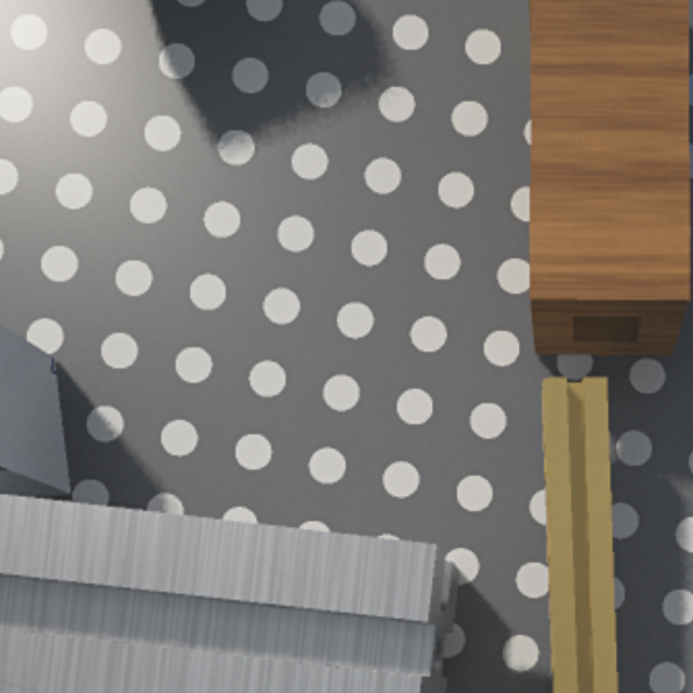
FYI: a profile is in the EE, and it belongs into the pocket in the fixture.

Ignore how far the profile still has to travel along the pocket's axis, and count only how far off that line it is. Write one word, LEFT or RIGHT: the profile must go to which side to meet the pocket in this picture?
RIGHT

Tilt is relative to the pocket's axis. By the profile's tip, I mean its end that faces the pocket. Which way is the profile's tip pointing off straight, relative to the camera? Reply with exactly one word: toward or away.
toward

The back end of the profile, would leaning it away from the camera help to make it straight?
No

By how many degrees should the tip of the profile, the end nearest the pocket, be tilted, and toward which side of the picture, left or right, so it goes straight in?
2° to the right

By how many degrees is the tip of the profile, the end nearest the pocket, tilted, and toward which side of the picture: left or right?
2° to the left
